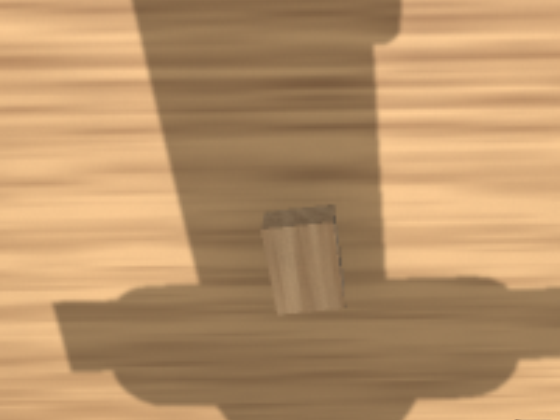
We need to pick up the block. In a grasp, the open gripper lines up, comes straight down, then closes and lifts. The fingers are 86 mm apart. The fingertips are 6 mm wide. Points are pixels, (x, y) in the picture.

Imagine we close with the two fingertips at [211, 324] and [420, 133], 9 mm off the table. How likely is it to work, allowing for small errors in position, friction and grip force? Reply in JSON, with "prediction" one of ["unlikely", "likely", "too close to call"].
{"prediction": "too close to call"}
